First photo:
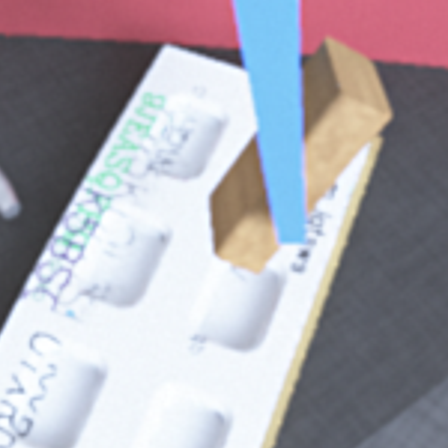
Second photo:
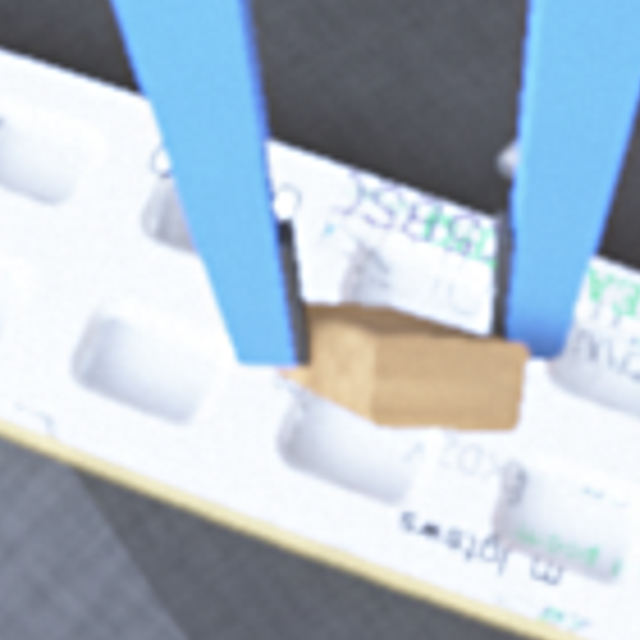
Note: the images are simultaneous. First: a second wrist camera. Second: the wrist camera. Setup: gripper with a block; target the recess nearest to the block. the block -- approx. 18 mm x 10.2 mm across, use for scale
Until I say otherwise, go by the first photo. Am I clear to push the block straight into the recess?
Not yet. Swing the block's upper end 27 deg to the left and 21 deg nearer to the camera, pivoting on its lower end. Roll it 21 deg clockwise, as seen from its upper end. Move the block 2.2 mm to the right and 4.8 mm further from the camera. Then guide it straight in.
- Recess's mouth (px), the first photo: (239, 297)
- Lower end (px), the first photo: (233, 233)
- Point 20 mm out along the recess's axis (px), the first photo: (243, 251)
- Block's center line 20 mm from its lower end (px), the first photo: (294, 155)
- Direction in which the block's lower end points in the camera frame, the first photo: [-0.61, 0.68, 0.41]
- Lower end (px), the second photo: (337, 339)
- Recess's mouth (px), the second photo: (358, 440)
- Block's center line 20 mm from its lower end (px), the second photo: (390, 361)
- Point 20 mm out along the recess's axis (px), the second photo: (366, 395)
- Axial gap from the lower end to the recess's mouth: 34.5 mm
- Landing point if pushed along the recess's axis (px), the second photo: (329, 424)
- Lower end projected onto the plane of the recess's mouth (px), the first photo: (228, 316)
